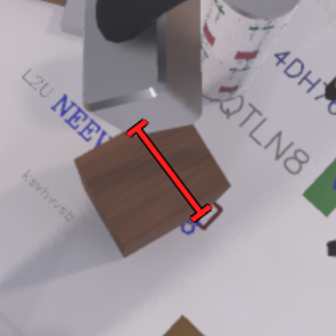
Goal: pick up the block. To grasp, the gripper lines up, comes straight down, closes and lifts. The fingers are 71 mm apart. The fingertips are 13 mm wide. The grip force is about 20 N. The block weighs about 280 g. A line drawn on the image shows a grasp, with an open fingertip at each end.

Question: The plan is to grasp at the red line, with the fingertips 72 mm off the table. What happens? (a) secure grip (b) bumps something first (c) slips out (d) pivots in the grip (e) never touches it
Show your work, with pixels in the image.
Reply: Open fingertips: [136, 128] and [201, 213]
Way in: clear.
The fingers overlap it by 26 mm from their tips.
Width at the pads: 63 mm
Once gripped, the pads press on it about 5° from head-on.
Weight: about 280 g
Center of mass: [148, 188], 14 mm horizontally from the middle of where it's gripped
The pads can hold that.
Answer: a
